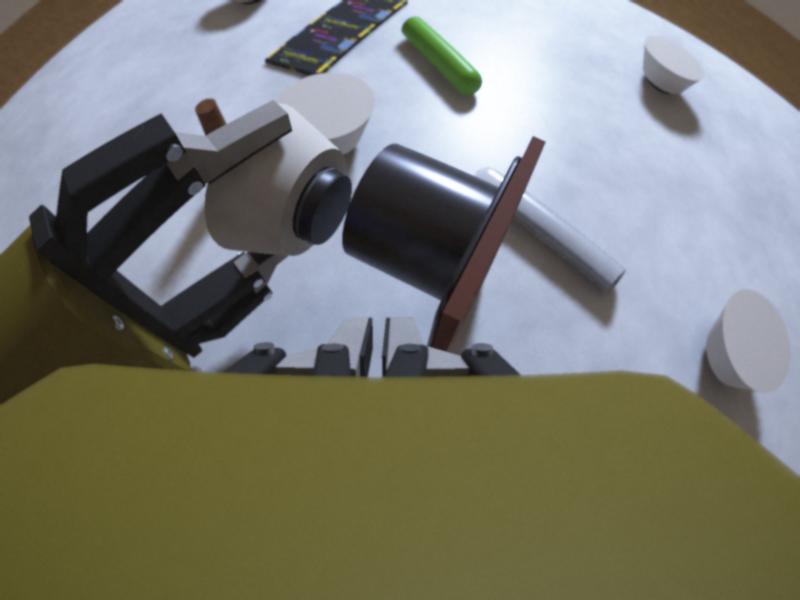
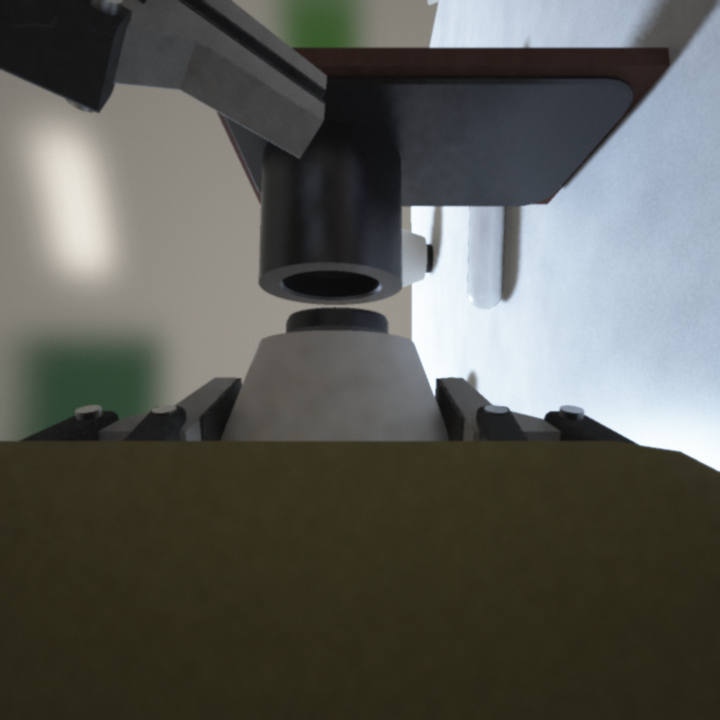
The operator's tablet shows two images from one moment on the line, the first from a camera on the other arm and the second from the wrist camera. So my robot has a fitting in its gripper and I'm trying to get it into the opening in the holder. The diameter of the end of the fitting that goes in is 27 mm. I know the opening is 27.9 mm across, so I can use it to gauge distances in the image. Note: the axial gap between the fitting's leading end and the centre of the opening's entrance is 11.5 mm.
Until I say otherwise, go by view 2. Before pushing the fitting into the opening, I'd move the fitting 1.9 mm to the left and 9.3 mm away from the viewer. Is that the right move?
Yes. It's already straight, so go ahead.
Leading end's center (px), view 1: (332, 210)
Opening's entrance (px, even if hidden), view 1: (374, 200)
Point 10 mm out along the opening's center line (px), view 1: (349, 189)
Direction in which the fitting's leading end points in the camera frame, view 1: [0.88, 0.44, -0.16]
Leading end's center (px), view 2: (337, 319)
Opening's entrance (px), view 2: (331, 287)
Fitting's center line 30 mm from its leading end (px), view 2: (337, 433)
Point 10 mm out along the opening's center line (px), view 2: (331, 320)
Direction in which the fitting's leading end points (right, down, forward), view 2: [0.00, -0.99, 0.13]
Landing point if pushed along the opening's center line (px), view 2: (338, 277)
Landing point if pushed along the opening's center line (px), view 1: (361, 224)

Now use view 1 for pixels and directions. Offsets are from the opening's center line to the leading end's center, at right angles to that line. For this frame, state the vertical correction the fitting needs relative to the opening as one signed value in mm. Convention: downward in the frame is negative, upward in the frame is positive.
+9.2 mm

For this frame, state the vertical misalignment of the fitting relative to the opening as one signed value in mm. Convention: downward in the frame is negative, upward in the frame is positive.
-9.2 mm
